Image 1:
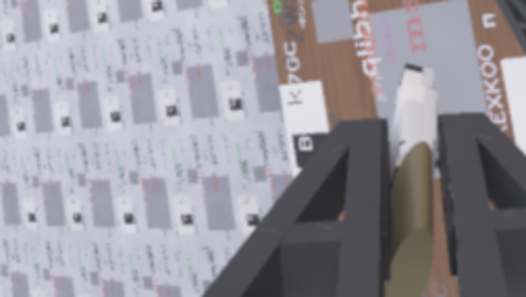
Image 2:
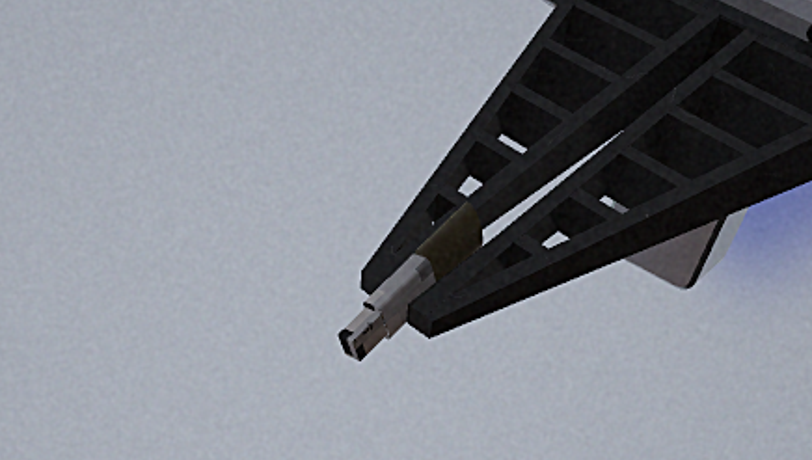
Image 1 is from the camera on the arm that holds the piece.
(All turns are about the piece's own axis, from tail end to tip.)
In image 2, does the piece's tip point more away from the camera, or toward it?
toward

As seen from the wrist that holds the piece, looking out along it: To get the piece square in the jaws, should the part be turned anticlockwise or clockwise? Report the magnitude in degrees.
17° anticlockwise
